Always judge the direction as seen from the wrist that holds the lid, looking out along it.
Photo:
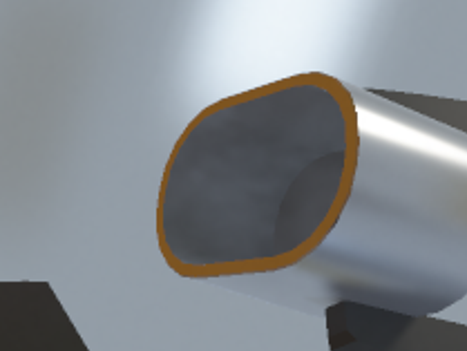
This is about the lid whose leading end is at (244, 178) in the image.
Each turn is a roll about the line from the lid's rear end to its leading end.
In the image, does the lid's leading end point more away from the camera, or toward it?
Toward
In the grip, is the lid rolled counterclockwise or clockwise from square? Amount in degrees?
17 deg counterclockwise
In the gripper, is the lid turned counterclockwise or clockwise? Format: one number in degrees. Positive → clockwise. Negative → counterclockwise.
-17
